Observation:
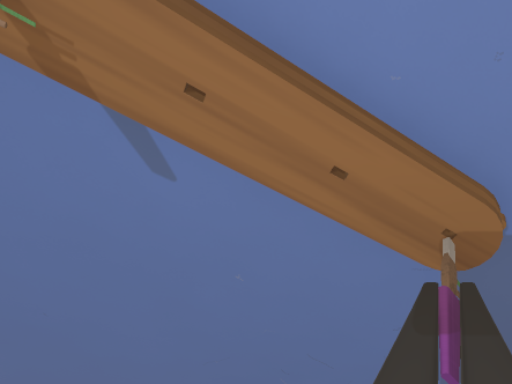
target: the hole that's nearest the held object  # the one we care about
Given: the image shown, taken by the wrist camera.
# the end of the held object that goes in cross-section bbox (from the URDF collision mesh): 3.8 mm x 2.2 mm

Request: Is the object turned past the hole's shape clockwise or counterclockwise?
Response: clockwise

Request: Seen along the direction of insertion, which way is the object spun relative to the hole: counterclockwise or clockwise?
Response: It's spun clockwise.

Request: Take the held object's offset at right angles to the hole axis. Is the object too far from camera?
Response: No

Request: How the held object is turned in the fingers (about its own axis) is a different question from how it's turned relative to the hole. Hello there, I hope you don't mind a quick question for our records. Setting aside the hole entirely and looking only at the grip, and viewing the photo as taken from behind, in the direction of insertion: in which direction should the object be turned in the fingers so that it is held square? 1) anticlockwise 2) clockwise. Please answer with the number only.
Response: 2
